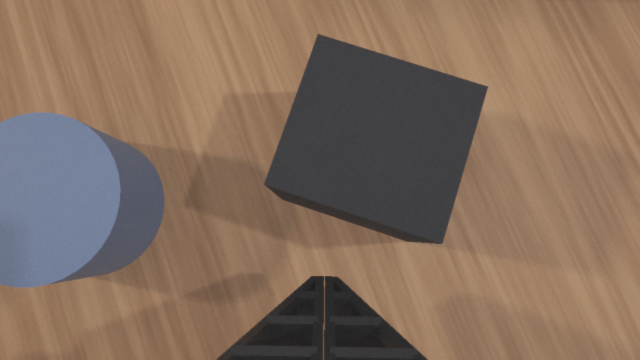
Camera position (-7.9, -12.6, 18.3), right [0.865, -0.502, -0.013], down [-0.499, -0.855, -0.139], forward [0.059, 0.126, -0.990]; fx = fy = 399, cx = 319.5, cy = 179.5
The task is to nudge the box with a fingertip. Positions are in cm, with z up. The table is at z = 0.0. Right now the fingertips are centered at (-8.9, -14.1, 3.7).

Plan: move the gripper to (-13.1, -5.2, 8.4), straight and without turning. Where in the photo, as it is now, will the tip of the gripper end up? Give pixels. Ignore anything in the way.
(14, 90)

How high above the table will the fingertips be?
8.4 cm

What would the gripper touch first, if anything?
Nothing

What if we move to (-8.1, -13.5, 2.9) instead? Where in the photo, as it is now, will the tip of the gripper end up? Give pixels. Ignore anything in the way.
(335, 259)
